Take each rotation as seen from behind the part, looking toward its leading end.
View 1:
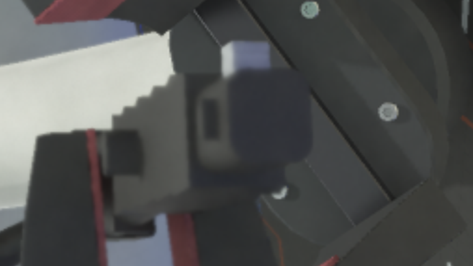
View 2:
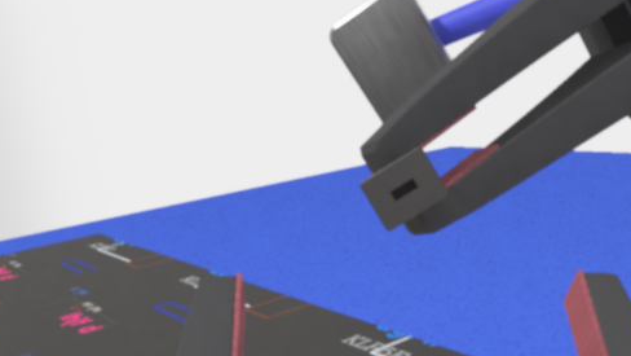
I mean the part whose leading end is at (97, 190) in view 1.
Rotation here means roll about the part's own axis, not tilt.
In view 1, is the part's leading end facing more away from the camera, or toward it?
away
